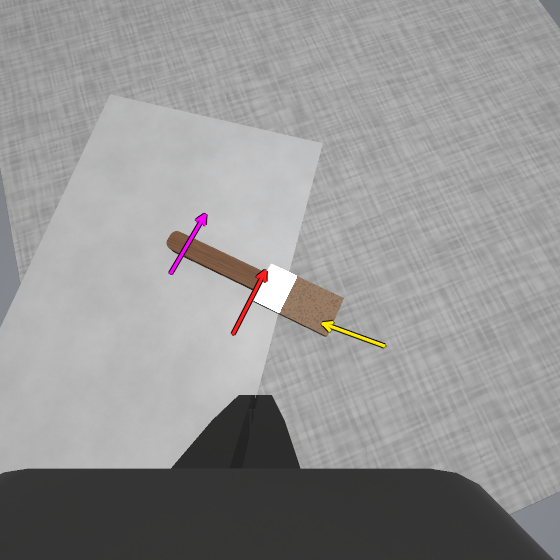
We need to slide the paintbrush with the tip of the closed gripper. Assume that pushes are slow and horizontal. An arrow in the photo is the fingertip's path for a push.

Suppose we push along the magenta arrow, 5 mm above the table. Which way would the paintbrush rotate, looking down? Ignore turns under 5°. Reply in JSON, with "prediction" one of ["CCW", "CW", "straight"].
{"prediction": "CW"}
